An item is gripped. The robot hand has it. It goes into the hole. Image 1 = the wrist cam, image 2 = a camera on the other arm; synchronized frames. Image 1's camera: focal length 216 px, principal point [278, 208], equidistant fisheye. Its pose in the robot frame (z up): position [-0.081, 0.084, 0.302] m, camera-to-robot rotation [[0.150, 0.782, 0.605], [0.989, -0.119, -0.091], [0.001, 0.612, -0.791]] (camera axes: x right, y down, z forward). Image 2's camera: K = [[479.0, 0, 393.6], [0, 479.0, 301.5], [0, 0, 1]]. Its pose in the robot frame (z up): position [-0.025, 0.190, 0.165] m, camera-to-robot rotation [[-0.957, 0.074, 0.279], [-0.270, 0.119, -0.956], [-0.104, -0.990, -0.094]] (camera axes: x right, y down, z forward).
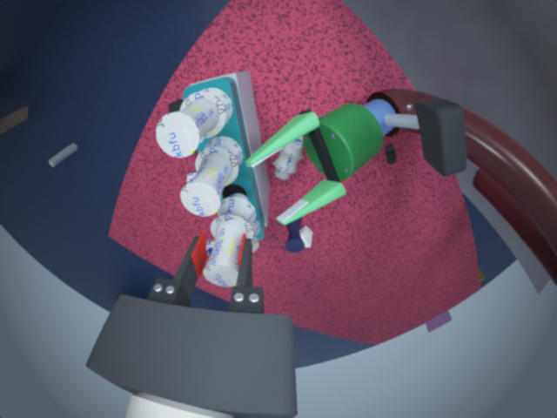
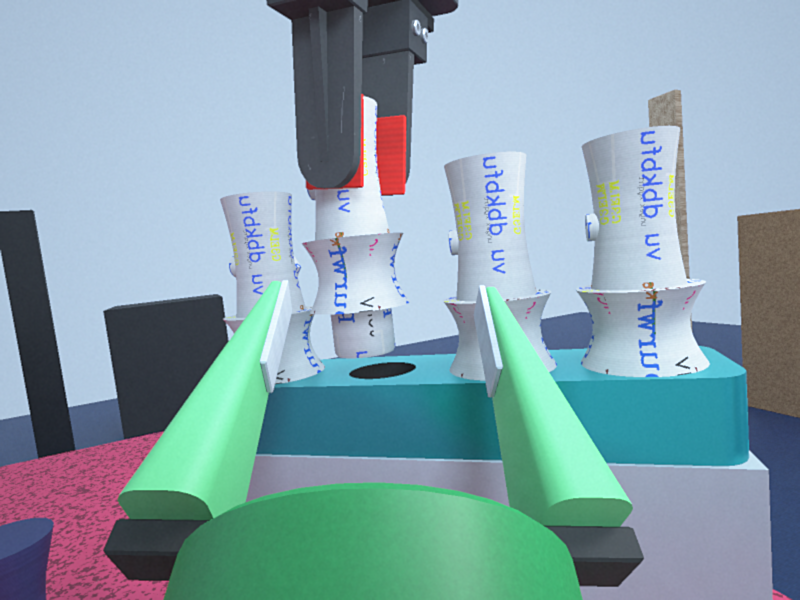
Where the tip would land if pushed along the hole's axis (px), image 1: [239, 197]
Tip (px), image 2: [365, 351]
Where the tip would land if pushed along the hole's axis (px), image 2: [368, 373]
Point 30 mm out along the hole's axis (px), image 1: [228, 213]
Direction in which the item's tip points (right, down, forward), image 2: [0.10, 0.99, 0.09]
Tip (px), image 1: [238, 202]
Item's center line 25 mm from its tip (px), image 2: [358, 284]
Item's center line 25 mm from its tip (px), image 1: [234, 218]
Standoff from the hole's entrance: 8 mm
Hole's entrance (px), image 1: [234, 194]
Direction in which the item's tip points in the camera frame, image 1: [0.00, -0.61, 0.79]
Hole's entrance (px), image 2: [382, 370]
